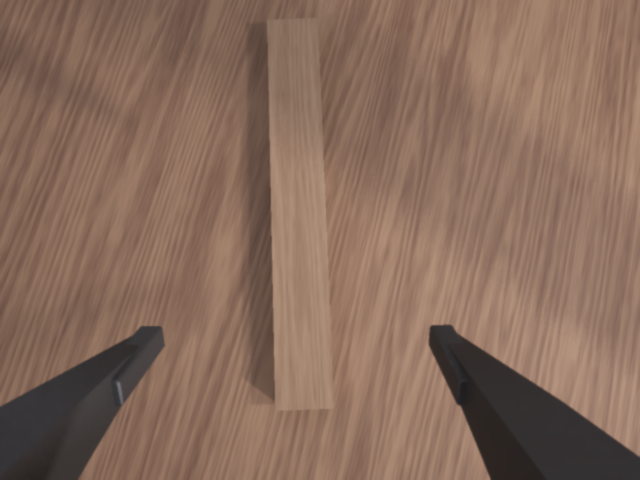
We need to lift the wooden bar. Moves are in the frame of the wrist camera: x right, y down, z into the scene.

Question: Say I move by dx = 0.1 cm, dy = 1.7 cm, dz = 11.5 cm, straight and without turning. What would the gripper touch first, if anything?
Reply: The table

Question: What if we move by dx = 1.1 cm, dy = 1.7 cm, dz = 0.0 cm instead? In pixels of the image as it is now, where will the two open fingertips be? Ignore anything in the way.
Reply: [195, 382] and [459, 381]

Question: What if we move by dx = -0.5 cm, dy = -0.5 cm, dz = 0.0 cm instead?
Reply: [149, 322] and [414, 320]

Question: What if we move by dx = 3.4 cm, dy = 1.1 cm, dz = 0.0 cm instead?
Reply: [258, 367] and [522, 366]
